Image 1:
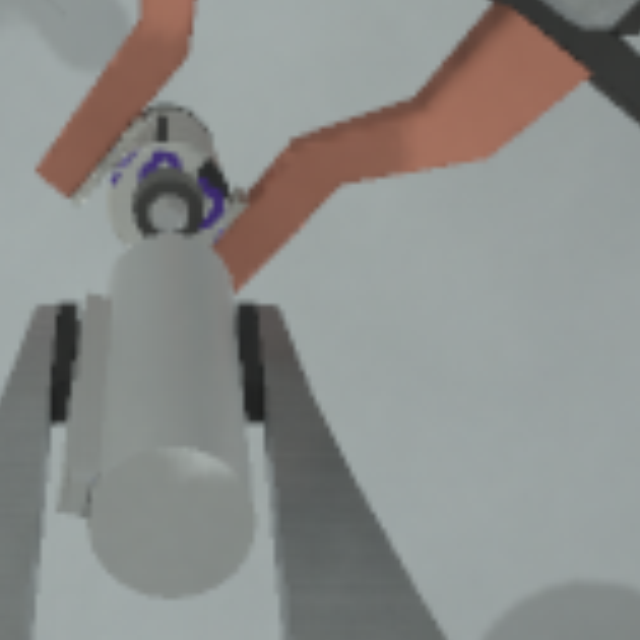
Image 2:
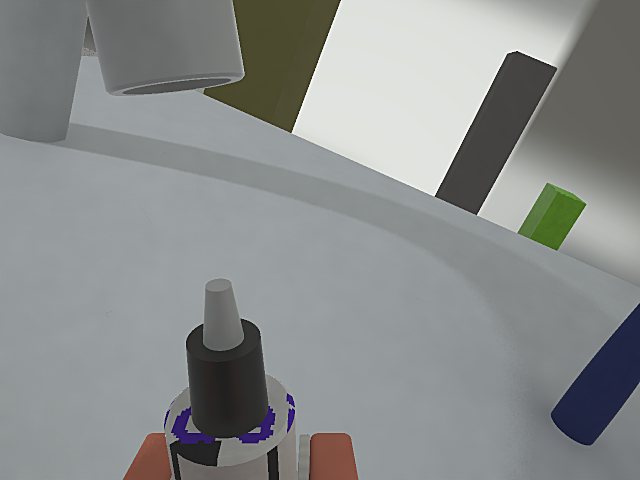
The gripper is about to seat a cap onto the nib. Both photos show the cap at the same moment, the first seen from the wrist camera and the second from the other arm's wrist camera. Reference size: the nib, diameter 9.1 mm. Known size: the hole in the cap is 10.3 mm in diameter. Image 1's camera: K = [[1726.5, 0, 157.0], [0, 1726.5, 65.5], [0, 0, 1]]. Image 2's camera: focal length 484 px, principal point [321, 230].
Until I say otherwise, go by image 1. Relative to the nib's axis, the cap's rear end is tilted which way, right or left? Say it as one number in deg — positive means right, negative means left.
0
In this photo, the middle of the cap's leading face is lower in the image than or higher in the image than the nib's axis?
Lower
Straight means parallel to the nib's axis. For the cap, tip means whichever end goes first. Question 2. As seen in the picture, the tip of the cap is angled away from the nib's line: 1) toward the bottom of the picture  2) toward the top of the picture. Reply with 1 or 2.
2
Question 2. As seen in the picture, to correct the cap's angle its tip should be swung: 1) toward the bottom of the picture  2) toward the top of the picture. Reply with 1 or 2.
1
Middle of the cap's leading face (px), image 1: [169, 291]
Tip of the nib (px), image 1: [169, 221]
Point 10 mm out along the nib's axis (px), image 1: [170, 233]
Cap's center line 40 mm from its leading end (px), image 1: [171, 481]
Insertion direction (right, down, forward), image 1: [0.00, -0.04, 1.00]
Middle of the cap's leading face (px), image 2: [178, 86]
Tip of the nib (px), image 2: [218, 284]
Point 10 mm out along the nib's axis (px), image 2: [209, 195]
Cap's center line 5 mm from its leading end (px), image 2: [167, 32]
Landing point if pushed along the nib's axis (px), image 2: [199, 268]
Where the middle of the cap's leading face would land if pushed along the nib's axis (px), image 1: [168, 262]
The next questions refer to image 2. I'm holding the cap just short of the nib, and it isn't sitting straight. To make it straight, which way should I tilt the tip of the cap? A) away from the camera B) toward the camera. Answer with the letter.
A
